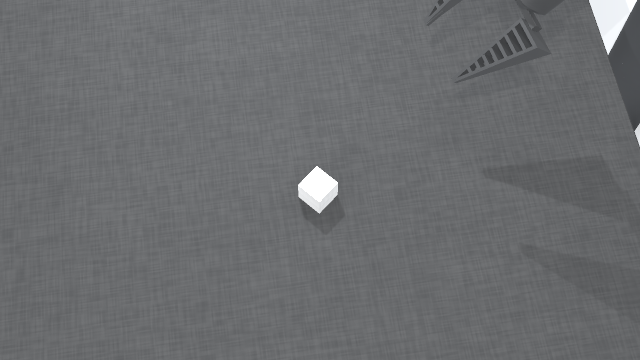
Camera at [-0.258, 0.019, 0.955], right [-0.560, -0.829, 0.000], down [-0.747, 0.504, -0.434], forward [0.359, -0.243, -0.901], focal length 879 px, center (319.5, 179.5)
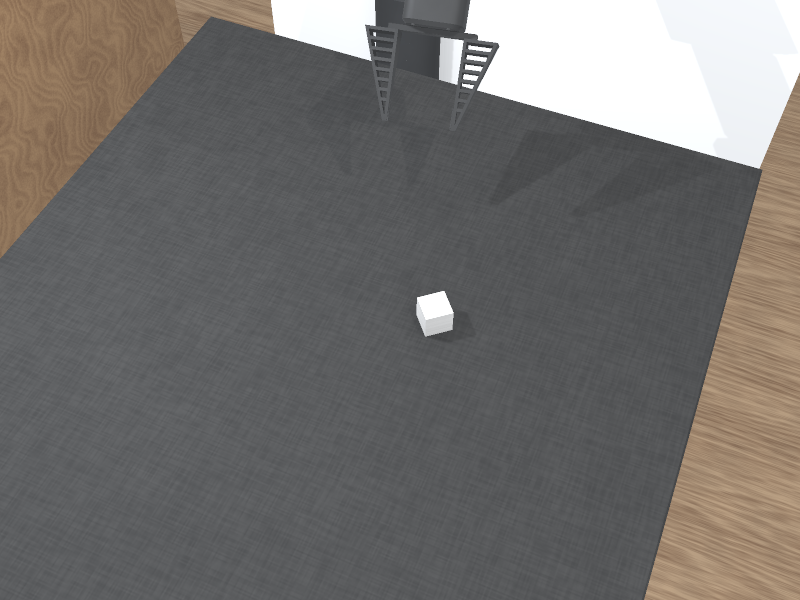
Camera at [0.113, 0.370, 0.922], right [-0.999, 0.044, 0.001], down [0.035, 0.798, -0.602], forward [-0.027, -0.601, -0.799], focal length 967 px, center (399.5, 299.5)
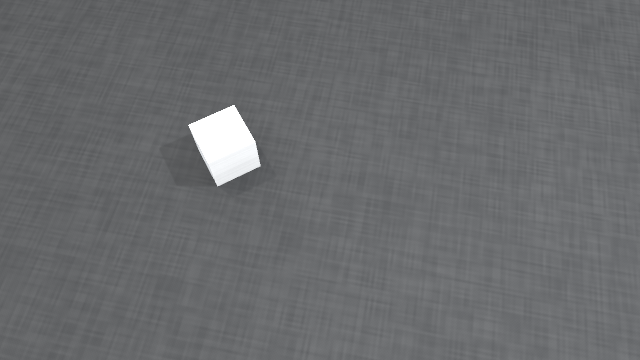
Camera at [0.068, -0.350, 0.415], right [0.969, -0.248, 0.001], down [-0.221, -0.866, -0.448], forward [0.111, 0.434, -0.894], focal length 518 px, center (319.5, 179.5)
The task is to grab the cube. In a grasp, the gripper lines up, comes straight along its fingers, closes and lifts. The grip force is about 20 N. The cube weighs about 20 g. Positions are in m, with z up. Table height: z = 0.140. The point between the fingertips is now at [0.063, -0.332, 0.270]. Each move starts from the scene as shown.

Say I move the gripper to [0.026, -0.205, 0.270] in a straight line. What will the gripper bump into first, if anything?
Nothing

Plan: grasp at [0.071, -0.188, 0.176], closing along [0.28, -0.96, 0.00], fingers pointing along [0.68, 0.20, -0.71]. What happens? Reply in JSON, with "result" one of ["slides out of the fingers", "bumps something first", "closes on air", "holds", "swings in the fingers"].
{"result": "closes on air"}

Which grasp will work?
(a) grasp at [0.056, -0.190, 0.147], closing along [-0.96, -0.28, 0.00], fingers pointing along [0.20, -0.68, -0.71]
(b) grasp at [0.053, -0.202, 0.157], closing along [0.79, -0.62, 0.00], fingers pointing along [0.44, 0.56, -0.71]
(a)

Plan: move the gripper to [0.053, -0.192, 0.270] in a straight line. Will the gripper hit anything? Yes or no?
No

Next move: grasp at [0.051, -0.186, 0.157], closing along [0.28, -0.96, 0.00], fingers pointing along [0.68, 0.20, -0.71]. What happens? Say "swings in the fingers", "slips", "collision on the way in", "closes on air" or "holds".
holds

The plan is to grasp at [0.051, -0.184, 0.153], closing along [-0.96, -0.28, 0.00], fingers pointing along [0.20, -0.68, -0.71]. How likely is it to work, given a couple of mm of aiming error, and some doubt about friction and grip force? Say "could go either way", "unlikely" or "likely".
likely

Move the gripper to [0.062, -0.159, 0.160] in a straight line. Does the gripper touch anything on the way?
No

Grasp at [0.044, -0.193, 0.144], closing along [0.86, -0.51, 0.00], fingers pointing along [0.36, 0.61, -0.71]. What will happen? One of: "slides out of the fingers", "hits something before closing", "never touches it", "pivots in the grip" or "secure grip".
slides out of the fingers

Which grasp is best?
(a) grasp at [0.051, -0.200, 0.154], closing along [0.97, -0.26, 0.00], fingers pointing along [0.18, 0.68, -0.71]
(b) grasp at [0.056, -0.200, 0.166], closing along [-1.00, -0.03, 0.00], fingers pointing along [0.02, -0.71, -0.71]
(b)

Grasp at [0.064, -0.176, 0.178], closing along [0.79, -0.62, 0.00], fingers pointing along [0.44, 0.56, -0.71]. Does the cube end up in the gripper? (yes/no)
no

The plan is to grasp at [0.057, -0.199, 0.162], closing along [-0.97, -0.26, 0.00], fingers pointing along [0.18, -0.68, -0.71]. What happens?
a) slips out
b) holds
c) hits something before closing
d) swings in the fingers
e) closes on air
b

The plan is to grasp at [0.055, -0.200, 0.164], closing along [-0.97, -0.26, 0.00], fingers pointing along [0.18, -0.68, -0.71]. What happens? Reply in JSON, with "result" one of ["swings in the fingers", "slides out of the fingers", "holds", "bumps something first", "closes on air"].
{"result": "holds"}
